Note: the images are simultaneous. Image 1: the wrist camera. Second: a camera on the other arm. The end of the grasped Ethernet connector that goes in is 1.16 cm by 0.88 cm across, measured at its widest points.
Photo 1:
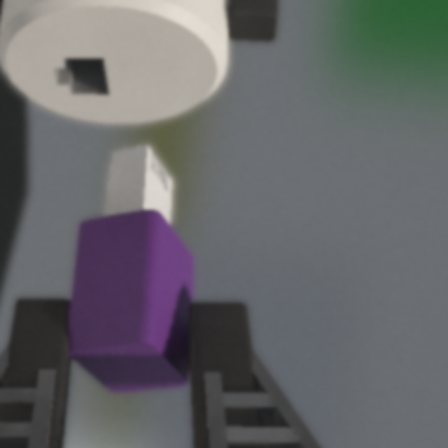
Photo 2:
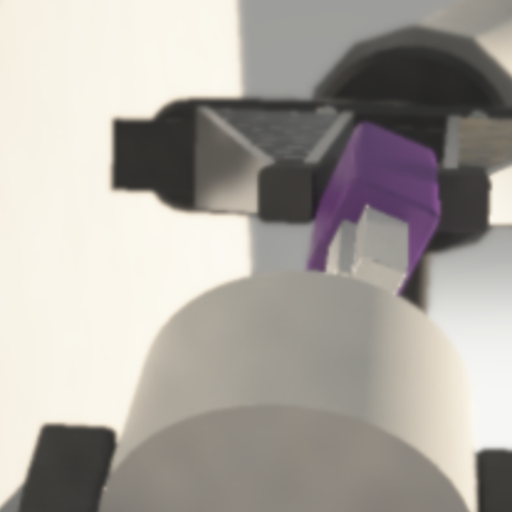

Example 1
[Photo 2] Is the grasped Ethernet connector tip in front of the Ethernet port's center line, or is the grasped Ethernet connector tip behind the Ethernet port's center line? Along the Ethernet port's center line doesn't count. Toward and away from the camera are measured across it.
in front
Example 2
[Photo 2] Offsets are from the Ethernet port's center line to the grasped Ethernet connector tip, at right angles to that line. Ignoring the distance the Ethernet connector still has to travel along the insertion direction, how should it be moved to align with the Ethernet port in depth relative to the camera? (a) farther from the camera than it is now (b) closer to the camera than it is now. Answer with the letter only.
a
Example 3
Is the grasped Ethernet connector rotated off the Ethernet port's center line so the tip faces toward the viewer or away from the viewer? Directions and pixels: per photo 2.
toward
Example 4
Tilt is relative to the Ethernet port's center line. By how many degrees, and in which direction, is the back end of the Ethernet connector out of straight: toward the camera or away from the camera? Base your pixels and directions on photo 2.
7°, away from the camera
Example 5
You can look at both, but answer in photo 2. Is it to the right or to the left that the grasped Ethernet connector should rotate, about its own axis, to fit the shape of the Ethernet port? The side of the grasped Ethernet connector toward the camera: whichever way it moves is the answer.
left
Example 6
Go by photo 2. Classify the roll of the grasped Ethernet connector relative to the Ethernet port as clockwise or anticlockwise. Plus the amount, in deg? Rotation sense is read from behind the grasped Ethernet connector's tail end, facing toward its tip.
anticlockwise, 20 degrees
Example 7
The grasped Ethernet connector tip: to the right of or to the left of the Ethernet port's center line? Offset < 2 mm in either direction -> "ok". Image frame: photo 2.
right
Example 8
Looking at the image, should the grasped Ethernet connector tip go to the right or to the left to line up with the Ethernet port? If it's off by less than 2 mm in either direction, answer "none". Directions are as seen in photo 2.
left
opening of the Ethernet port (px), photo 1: [86, 76]
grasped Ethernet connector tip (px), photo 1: [143, 165]
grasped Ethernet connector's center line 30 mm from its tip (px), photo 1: [132, 322]
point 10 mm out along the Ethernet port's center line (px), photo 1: [82, 123]
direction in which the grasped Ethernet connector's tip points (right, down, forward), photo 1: [0.05, -0.82, 0.57]
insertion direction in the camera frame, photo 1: [0.04, -0.88, 0.47]
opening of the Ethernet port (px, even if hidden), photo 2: [270, 382]
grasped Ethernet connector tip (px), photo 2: [366, 298]
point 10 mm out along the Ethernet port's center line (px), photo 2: [279, 333]
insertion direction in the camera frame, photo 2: [-0.07, 0.57, -0.82]
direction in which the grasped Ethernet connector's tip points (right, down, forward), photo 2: [-0.06, 0.48, -0.88]
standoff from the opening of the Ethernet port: 17.3 mm
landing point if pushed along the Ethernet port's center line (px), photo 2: [359, 381]
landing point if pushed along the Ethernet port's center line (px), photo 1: [147, 81]
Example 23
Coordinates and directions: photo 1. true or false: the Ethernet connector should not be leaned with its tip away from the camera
true
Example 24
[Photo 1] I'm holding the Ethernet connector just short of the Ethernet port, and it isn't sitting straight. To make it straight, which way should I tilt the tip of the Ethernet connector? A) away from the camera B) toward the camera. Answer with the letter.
B
